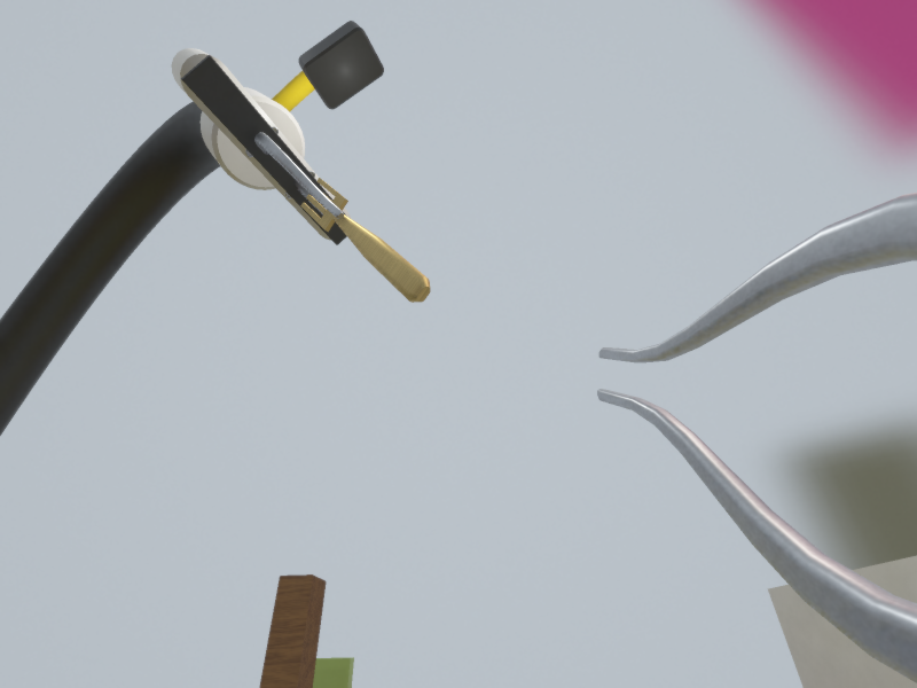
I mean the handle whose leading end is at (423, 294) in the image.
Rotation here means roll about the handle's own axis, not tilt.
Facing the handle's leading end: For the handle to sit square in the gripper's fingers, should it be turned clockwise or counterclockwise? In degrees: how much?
Clockwise, 15°

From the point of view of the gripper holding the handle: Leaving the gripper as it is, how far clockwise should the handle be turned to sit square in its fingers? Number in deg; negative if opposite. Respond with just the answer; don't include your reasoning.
-15

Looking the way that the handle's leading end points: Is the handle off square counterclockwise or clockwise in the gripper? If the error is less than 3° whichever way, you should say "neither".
Clockwise
